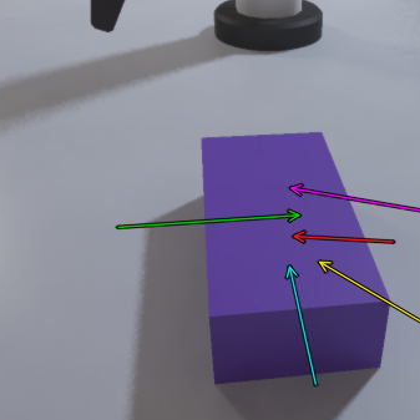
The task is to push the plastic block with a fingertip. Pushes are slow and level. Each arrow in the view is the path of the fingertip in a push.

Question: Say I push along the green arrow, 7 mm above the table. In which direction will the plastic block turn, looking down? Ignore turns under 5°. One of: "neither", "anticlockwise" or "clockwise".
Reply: clockwise
